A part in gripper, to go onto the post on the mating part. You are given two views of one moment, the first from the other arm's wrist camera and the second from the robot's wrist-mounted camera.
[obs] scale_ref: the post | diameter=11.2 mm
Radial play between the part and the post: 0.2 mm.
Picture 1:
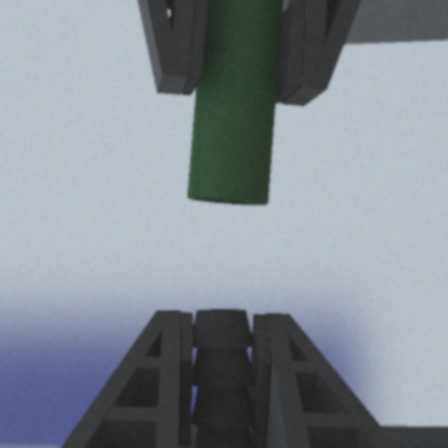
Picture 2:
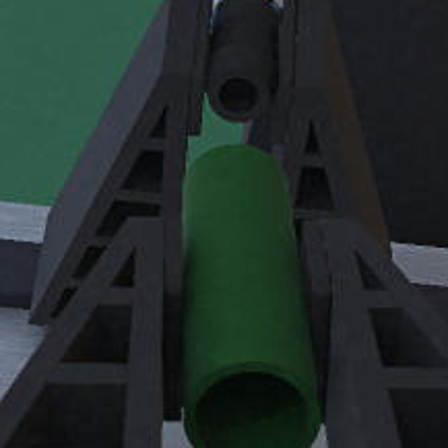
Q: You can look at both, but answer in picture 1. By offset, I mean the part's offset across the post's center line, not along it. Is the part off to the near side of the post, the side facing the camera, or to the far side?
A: near
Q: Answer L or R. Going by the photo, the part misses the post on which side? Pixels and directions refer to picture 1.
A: R
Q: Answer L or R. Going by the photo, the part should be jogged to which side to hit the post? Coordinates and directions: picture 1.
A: L
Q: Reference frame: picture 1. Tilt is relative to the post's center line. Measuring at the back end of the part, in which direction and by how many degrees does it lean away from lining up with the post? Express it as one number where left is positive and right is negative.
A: -6°
